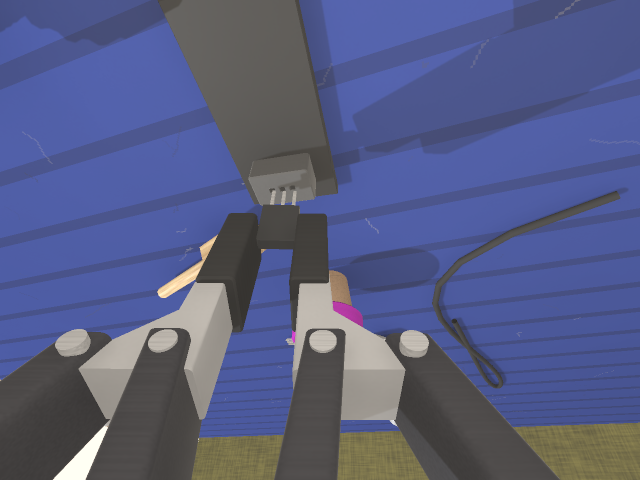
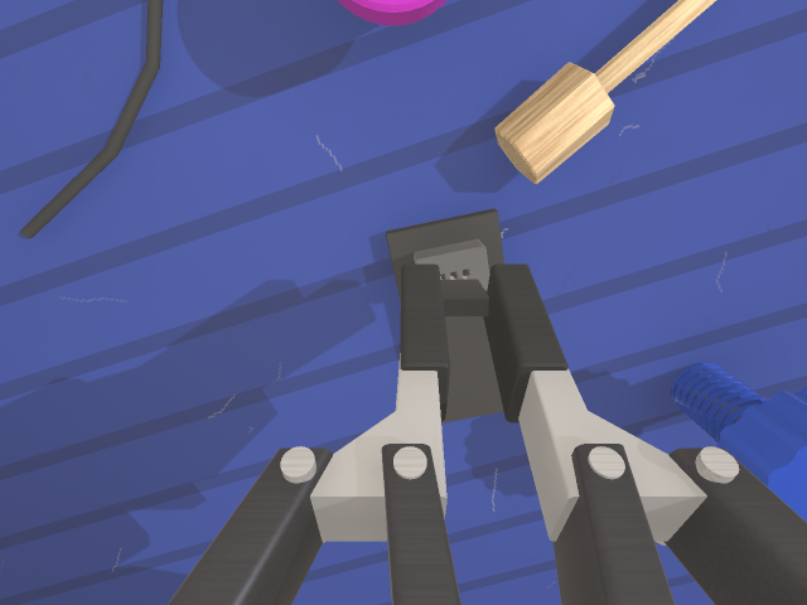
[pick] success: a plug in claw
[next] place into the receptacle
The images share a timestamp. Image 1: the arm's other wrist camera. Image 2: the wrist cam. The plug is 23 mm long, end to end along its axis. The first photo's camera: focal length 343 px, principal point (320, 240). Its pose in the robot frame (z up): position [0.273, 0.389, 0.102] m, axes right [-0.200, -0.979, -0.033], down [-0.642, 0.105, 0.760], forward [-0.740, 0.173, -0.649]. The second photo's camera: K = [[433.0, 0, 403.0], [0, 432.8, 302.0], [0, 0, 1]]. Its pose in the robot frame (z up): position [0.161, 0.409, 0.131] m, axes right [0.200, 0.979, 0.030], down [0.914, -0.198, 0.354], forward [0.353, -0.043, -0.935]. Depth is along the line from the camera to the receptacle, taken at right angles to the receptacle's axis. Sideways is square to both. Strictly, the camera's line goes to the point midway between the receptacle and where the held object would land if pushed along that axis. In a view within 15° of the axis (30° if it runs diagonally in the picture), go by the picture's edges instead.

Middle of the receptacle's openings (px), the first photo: (282, 189)
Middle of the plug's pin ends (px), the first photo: (284, 191)
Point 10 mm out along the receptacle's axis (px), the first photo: (279, 210)
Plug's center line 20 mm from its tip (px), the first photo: (277, 236)
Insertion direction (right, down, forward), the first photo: [0.03, -0.76, 0.65]
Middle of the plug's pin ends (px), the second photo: (451, 277)
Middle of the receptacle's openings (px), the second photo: (453, 275)
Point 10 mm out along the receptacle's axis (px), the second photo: (459, 286)
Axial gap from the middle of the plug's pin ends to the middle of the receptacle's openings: 1.6 mm
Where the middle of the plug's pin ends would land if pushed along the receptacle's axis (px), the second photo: (450, 276)
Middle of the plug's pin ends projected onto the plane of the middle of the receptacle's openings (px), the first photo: (285, 188)
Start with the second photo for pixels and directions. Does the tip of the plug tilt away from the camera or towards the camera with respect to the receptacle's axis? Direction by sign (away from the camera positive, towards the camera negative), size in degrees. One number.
0
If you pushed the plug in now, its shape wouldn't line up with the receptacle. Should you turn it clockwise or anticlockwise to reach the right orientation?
Turn it anticlockwise.
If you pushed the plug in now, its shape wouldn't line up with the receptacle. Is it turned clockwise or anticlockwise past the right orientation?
It's turned clockwise past it.
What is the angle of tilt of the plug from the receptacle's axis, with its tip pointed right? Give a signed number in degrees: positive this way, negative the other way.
0
